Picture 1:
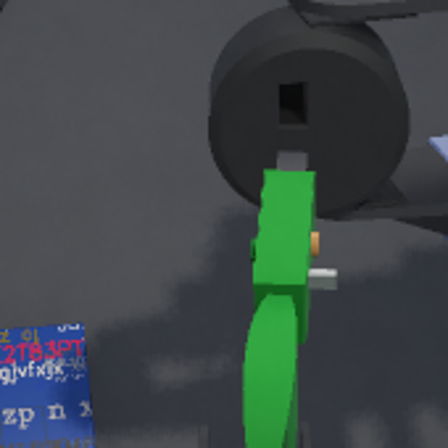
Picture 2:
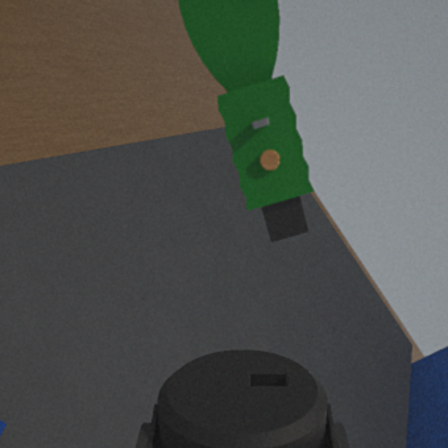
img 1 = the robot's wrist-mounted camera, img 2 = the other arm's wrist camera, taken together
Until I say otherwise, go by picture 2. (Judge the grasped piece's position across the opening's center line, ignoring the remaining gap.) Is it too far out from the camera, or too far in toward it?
Too far out from the camera, 1.8 mm.
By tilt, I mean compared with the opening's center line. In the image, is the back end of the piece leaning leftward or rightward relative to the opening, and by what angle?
Leftward, 17°
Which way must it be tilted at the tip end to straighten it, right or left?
left
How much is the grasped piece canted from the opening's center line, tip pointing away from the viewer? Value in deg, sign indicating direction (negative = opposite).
-6
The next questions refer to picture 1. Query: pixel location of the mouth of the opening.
(292, 105)
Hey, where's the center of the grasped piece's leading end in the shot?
(293, 169)
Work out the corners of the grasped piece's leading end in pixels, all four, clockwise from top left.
(278, 150), (307, 151), (307, 188), (279, 187)
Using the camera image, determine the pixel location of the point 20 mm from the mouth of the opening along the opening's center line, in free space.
(300, 159)
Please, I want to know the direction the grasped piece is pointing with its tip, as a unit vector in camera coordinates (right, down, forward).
[0.09, -0.74, 0.67]
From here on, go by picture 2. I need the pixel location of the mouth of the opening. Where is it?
(268, 378)
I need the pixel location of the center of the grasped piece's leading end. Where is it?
(289, 235)
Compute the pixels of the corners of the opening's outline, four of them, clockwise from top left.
(250, 373), (285, 373), (287, 384), (250, 384)
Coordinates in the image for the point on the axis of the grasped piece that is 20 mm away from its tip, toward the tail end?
(259, 123)
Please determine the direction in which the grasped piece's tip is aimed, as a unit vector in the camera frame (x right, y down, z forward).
[0.28, 0.91, 0.32]
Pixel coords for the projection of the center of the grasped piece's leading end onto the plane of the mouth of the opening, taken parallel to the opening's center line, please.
(283, 374)
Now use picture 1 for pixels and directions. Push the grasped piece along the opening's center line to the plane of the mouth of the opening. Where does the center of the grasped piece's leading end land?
(283, 87)
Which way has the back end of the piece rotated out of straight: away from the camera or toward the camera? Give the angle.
Away from the camera, 15°
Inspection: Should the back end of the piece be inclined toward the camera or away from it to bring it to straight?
The back end should be inclined 15° toward the camera.
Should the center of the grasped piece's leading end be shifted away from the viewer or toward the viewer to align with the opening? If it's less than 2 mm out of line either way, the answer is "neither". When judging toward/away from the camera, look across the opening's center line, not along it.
Away
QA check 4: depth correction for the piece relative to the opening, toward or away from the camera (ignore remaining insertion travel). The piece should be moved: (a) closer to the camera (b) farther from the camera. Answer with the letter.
b
